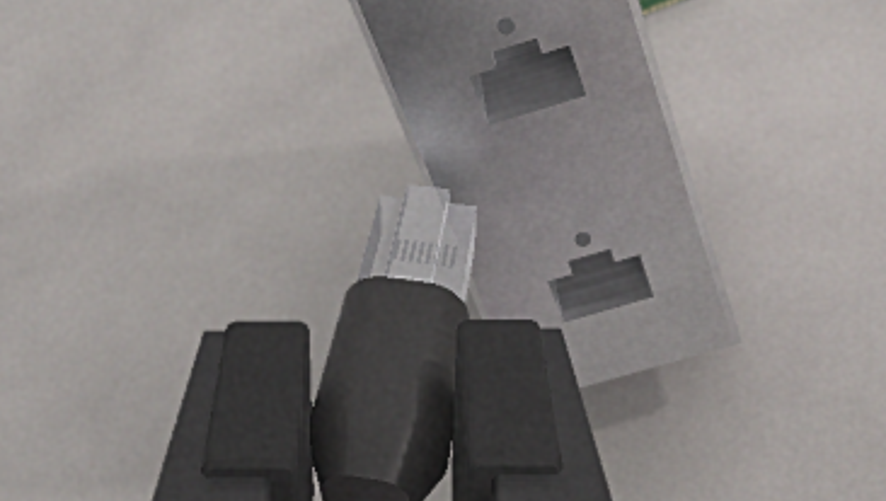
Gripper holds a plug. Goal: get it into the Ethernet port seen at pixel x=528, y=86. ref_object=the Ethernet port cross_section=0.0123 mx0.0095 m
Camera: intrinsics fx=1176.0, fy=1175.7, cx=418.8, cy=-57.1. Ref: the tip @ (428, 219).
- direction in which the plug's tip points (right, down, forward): [0.16, -0.50, 0.85]
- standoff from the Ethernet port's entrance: 3 mm
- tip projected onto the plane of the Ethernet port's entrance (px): (427, 204)
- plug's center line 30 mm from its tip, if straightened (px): (438, 410)
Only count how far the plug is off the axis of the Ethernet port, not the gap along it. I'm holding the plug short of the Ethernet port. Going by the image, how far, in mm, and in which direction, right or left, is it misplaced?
14 mm, left
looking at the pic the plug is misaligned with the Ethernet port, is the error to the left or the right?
to the left
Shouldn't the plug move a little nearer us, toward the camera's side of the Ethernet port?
Yes
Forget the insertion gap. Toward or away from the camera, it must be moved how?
Toward the camera
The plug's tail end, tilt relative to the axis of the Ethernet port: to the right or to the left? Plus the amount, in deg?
left, 11.4°
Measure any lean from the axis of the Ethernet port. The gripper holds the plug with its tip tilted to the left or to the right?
The tip is tilted to the right.
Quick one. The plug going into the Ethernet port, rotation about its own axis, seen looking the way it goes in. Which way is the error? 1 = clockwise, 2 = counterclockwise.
1
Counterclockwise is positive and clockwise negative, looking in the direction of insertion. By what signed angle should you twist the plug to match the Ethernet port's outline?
+20.0°
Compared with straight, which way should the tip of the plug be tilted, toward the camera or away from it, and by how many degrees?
Away from the camera, 4.8°
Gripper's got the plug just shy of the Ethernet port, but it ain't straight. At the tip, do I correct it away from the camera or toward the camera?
Away
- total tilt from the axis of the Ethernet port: 12.3°
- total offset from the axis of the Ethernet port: 21 mm
